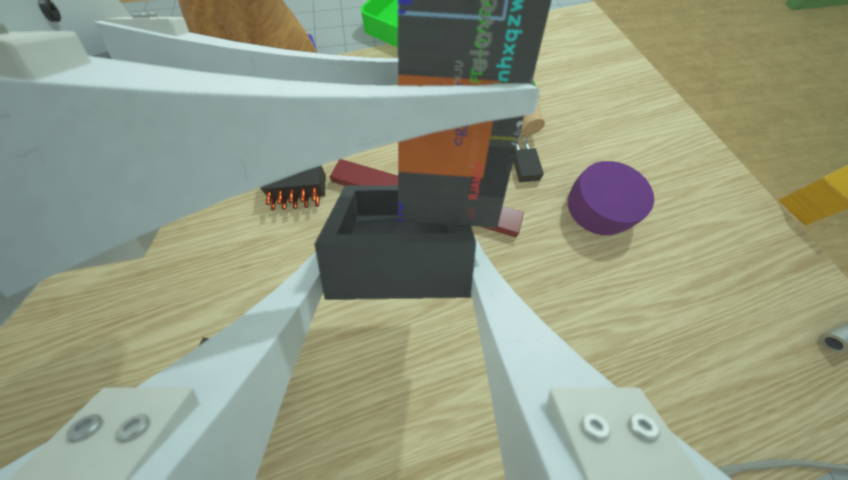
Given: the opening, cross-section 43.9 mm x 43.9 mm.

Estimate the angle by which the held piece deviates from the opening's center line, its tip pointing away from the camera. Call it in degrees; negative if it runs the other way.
9
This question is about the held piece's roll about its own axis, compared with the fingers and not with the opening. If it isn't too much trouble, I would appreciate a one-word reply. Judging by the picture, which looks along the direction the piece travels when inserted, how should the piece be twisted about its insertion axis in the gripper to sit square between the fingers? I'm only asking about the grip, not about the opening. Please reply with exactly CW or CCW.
CCW
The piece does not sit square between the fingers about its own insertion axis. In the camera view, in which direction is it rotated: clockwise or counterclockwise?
Clockwise
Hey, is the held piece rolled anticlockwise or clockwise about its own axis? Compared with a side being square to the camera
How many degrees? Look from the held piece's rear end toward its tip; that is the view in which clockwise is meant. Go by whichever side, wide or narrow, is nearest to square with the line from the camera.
Anticlockwise, 4°
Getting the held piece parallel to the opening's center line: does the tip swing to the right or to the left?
Right
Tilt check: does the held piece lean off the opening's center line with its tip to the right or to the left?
Left
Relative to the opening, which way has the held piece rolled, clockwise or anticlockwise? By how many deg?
Clockwise, 4°
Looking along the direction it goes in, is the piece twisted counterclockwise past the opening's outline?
No.
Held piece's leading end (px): (447, 199)
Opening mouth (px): (398, 208)
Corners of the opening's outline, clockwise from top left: (355, 190), (445, 189), (456, 233), (336, 234)
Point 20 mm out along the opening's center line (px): (397, 162)
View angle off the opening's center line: 65°
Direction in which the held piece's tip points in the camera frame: [-0.04, 0.79, 0.61]
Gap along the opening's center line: 4.2 mm
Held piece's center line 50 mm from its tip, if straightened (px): (452, 65)
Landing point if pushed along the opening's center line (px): (446, 208)
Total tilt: 9°
